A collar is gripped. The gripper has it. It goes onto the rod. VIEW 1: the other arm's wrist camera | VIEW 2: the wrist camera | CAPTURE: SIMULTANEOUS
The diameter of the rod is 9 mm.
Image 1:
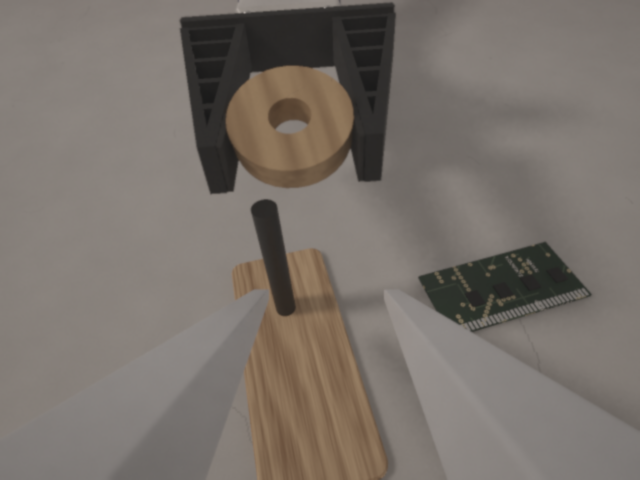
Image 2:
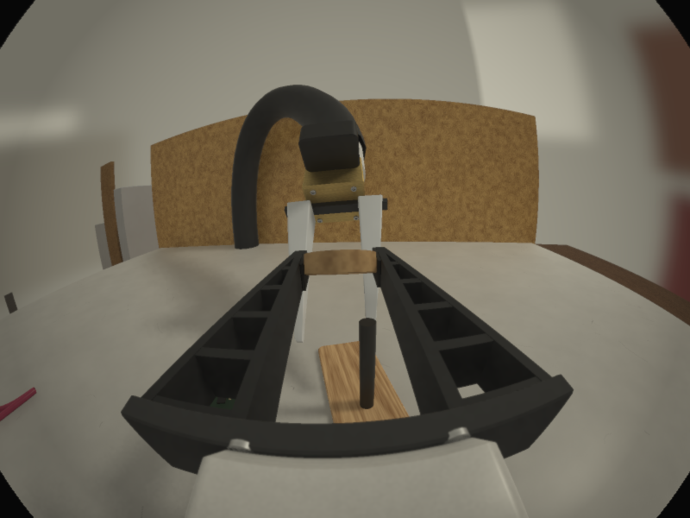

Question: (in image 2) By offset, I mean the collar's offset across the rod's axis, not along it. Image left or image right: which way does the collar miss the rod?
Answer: Image left
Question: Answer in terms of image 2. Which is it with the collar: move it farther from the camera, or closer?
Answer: Move it farther from the camera, 1 mm.
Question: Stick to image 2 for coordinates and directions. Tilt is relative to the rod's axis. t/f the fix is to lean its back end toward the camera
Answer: true
